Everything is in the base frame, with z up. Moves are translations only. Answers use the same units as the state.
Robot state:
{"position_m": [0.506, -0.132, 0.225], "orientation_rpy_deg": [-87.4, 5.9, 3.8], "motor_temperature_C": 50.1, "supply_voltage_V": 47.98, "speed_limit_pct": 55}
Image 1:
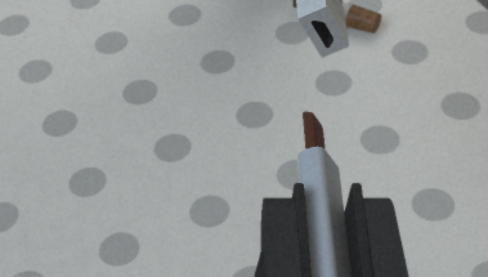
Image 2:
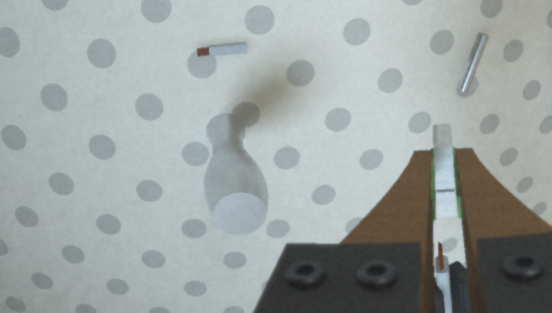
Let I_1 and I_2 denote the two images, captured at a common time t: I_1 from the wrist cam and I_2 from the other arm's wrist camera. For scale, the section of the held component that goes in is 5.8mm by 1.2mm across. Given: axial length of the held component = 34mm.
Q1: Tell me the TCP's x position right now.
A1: 0.506 m
